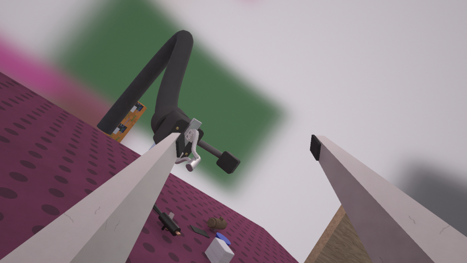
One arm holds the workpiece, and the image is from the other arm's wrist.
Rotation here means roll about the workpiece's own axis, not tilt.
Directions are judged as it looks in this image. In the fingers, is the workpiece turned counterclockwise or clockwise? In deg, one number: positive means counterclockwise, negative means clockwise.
-21

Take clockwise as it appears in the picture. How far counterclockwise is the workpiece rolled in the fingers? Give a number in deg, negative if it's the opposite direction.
-21

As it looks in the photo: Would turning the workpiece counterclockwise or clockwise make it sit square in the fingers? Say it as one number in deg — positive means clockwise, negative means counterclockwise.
-21

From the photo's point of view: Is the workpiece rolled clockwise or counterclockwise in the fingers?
clockwise
